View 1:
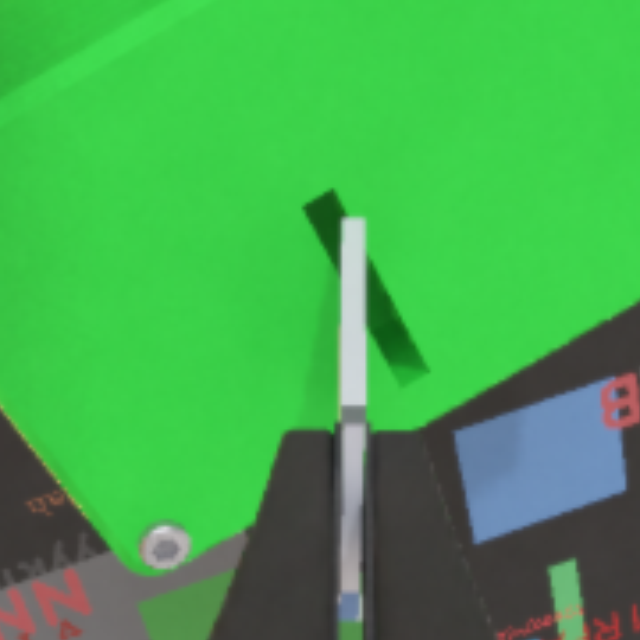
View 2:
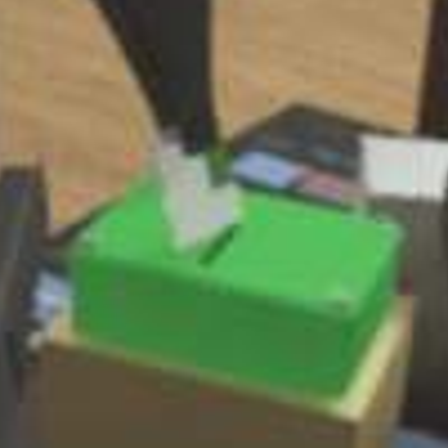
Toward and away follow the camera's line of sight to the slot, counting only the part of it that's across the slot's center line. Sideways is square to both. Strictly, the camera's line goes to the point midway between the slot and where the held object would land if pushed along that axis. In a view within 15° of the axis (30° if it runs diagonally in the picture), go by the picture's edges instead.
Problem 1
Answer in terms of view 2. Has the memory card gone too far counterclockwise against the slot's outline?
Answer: No

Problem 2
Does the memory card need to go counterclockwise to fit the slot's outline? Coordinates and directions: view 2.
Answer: Yes

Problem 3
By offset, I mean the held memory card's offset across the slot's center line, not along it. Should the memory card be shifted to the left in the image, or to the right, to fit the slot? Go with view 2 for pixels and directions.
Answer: It should be shifted to the right.

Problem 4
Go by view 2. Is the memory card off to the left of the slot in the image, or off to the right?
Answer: It's off to the left.

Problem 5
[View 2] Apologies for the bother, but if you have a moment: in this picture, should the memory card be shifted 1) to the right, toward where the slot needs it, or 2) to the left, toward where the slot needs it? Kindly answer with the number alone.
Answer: 1

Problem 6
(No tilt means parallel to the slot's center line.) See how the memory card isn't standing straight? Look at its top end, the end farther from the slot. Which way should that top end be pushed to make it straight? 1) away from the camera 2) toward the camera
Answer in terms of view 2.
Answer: 2

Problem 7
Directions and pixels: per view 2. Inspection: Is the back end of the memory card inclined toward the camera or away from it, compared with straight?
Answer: The back end is inclined 7° away from the camera.

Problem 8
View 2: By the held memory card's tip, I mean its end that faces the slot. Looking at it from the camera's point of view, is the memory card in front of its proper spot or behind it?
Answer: behind

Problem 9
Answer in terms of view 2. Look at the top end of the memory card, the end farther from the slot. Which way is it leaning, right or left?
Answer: Left
